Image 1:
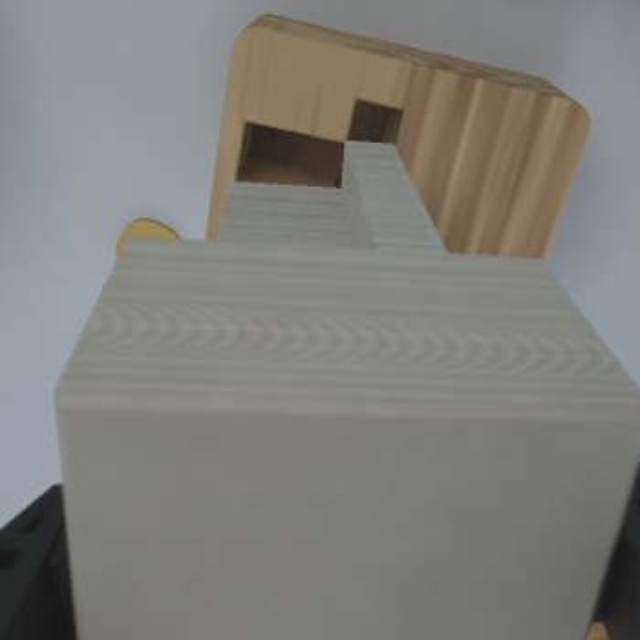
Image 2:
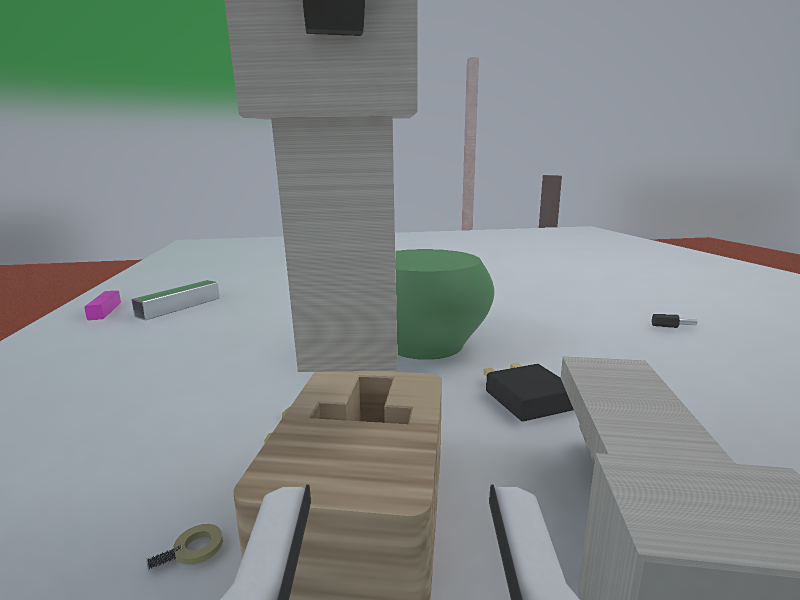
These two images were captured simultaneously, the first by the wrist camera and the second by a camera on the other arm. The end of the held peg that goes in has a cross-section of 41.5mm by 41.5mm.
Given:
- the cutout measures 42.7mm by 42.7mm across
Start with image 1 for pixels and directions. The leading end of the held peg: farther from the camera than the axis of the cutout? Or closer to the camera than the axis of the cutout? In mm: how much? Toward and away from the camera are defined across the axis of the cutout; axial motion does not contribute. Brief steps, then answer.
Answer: Image 1: leading end at [307, 216], cutout at [314, 168]
Image 2: leading end at [352, 349], cutout at [368, 396]
Let g be the gap along the axis, d the offset away from image 1's camera, and s the offset to the right in image 1
s ≈ -0.3 mm
In image 1 it looks 12.5 mm out along the axis: 0.25 g + 0.97 d = 12.5
In image 2 it looks 21.5 mm out along the axis: 0.88 g + 0.06 d - 0.47 s = 21.5
Solving: g = 23.8 mm, d = 6.7 mm
Answer: 6.7 mm farther

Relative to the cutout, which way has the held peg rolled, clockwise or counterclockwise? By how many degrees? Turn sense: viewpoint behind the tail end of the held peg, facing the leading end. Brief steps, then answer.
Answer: Across its leading end, its midline runs from [228, 212] to [385, 221]
Matched to the cutout, that would run from [229, 202] to [383, 230]
So it's rolled about 7° counterclockwise
Answer: 7° counterclockwise

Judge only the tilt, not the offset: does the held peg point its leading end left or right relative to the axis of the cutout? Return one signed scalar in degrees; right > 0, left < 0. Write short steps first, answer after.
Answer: Leading end at [307, 216]
50 mm back along its center line: [314, 293]
If it were straight, that would be at [299, 290]
The difference has a component of 15.5 px right
At about 4.78 px/mm, that's 15.5 / 4.78 = 3.2 mm
Its tail end leans asin(3.2 / 50) = 4° that way, so its leading end points left
Answer: -4
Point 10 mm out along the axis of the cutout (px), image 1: [313, 178]
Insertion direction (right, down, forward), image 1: [-0.03, -0.45, 0.89]
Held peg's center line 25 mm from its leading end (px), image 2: [349, 297]
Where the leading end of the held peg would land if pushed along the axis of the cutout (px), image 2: [354, 395]
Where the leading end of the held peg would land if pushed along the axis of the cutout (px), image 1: [310, 191]

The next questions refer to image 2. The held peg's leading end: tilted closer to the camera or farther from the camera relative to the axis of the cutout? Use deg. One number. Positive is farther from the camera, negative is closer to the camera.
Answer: +4

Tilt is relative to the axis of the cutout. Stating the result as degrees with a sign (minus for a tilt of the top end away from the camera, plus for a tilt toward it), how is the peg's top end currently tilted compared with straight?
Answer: +4°
